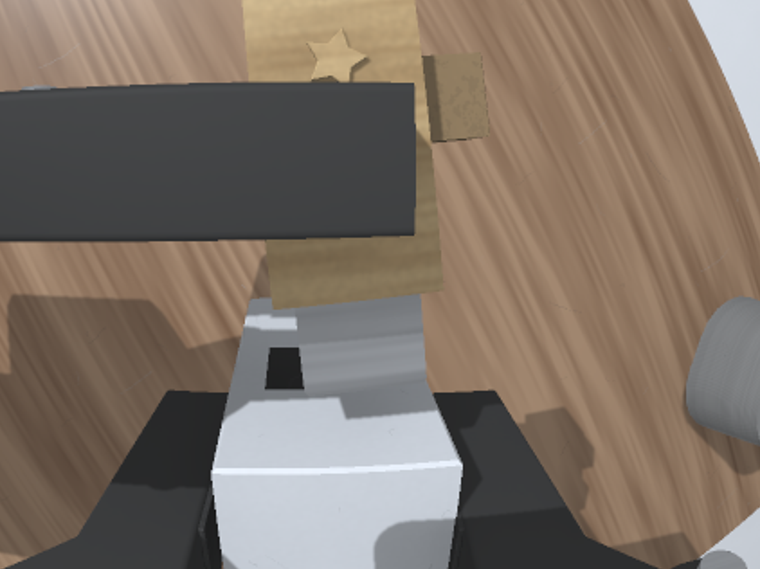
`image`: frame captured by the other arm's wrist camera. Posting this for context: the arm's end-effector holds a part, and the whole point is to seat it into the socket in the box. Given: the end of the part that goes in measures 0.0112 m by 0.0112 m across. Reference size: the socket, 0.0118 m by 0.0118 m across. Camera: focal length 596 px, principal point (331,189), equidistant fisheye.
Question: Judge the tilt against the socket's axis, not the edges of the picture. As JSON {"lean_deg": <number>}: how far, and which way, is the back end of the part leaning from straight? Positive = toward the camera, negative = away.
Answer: {"lean_deg": -7}
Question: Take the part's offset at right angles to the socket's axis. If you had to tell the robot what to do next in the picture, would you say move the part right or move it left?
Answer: I'd say move it left.
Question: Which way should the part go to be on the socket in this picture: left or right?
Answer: left
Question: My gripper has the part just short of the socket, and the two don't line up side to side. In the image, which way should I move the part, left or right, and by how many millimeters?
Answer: Left, 5 mm
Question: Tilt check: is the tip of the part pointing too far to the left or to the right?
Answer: right
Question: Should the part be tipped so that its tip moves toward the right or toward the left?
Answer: Its tip should move toward the left.
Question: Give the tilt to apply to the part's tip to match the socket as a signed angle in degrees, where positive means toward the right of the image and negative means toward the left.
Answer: -6°
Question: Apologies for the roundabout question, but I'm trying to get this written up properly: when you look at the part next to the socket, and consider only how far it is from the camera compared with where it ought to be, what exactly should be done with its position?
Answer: Move it farther from the camera
